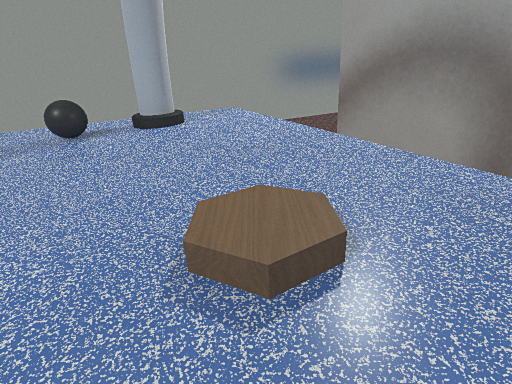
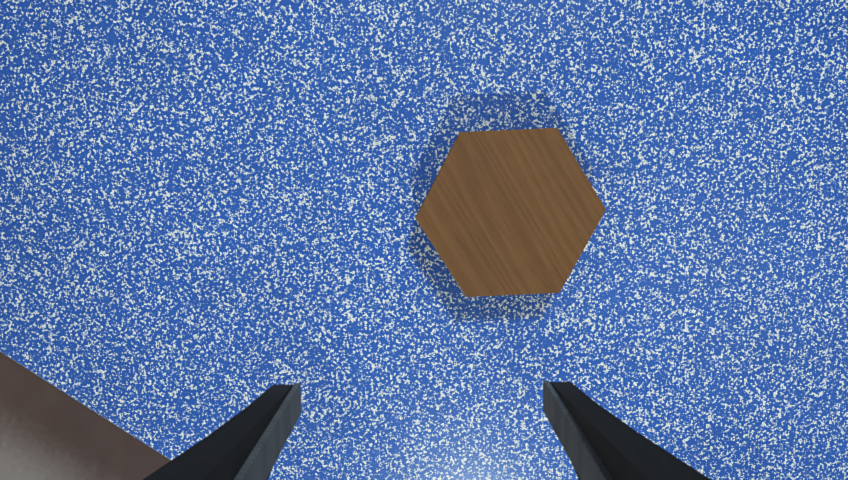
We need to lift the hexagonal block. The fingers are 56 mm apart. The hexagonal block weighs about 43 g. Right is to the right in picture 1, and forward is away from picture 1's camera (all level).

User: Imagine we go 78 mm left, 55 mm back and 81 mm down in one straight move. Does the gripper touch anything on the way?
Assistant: No.
